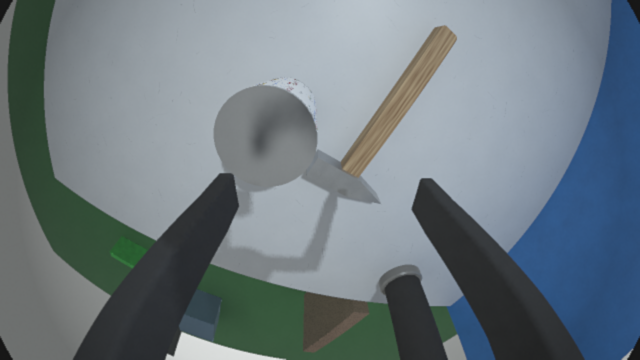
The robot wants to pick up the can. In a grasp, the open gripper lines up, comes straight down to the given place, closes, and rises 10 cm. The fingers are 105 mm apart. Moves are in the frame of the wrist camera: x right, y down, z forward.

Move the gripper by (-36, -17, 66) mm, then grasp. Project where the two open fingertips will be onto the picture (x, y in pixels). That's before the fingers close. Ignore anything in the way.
(226, 168) and (344, 171)

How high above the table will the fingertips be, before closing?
81 mm

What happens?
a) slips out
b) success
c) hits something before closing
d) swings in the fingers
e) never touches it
a

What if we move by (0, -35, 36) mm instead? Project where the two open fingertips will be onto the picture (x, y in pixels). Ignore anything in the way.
(255, 140) and (395, 145)

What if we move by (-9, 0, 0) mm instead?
(223, 191) and (402, 195)
